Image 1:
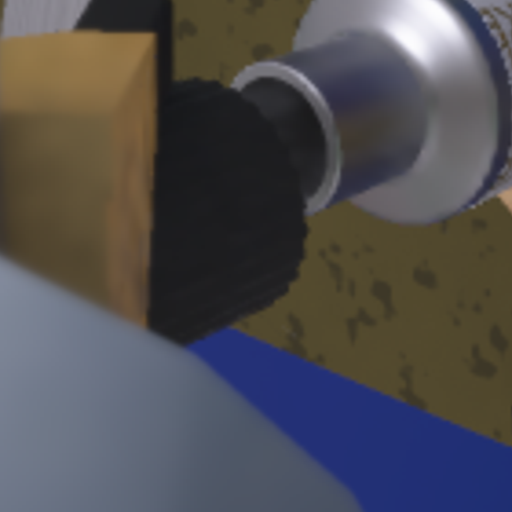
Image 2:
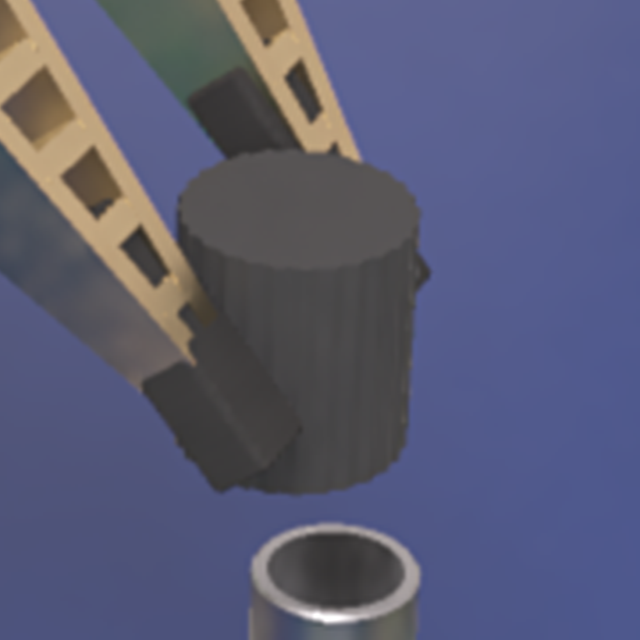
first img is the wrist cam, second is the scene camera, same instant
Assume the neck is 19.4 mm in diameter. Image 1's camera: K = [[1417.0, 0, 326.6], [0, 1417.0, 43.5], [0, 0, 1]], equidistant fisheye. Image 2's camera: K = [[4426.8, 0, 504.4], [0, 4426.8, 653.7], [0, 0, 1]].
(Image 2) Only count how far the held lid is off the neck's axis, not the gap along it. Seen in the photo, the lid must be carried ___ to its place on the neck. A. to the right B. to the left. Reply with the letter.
A
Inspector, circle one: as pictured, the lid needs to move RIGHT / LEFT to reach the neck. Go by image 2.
Right
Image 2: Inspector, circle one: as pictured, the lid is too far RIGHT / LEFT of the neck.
Left
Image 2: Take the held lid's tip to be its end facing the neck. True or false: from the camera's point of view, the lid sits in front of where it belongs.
False
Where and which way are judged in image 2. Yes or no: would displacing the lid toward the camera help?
Yes
